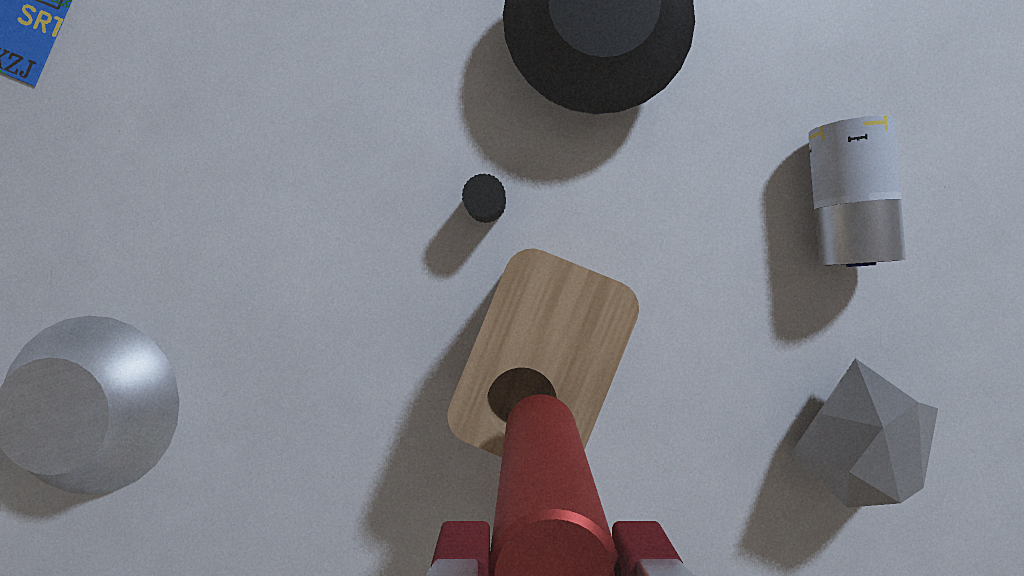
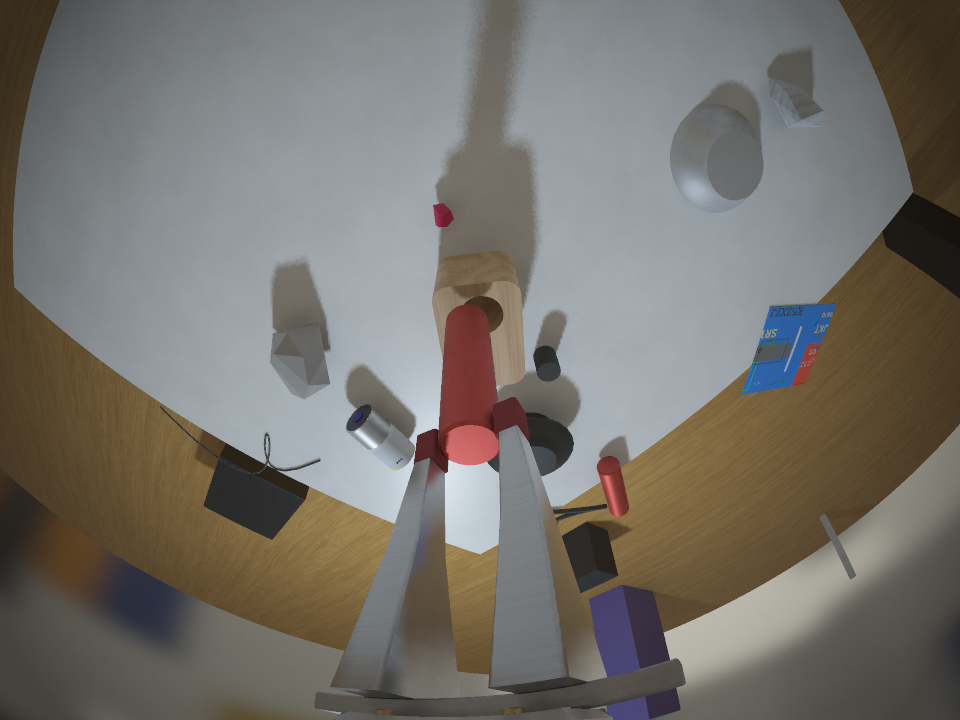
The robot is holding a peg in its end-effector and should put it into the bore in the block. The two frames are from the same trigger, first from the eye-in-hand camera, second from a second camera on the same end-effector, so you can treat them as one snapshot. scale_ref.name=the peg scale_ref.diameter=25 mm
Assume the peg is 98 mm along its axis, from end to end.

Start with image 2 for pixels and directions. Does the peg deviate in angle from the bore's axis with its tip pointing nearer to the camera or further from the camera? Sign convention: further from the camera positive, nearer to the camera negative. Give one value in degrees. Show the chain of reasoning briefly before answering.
If it were straight, the peg would be seen about 31° from end-on
It's seen about 28° from end-on
Its back end leans 31 - 28 = 3° nearer to the camera, so its tip points further from the camera
So: 3
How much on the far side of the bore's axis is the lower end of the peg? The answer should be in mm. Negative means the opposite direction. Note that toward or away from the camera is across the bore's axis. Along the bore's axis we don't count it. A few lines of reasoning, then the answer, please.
Tip at (467, 322), bore at (481, 315)
Gap along the axis ≈ 12.7 mm
Pushed straight in, it lands at (467, 312)
Its miss has a component of 4.0 px nearer to the camera
Scale that way ≈ 1.42 px/mm
Offset = 4.0 / 1.42 = 2.8 mm
So: -2.8
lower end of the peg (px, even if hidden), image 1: (540, 428)
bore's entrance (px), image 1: (521, 402)
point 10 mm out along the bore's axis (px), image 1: (522, 408)
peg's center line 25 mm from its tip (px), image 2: (467, 345)
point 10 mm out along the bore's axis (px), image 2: (482, 324)
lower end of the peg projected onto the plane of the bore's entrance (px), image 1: (538, 419)
